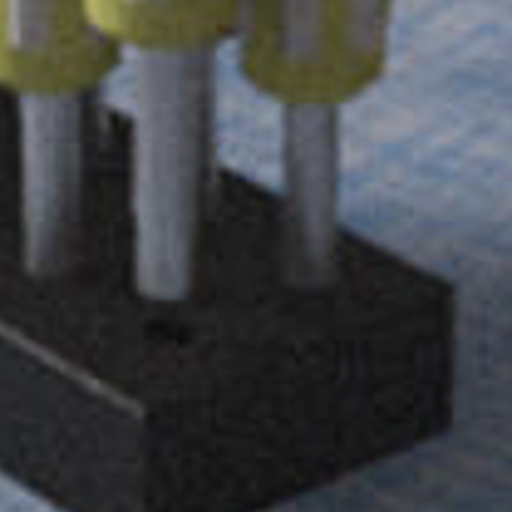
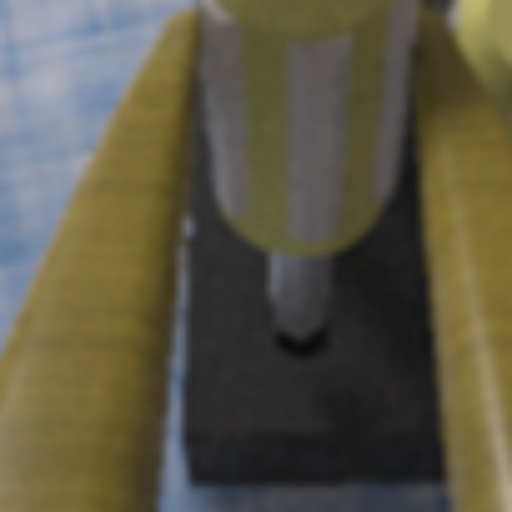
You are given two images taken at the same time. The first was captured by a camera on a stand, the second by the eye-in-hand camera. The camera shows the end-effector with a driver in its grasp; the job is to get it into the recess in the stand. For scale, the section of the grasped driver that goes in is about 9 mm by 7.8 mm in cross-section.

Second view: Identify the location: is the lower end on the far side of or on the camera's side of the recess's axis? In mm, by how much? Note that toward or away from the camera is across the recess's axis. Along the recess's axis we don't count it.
0 mm
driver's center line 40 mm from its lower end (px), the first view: x=164, y=59
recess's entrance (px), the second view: x=303, y=333
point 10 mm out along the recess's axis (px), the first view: x=170, y=275
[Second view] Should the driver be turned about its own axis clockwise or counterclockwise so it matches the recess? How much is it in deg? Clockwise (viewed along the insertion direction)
0 degrees
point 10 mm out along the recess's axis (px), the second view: x=303, y=310
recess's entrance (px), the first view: x=171, y=331
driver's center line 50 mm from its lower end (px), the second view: x=302, y=172
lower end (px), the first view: x=166, y=289
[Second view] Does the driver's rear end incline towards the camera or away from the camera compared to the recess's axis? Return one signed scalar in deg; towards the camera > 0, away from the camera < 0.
0
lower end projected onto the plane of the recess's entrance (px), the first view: x=166, y=331
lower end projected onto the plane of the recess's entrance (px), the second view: x=299, y=331
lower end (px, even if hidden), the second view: x=299, y=314
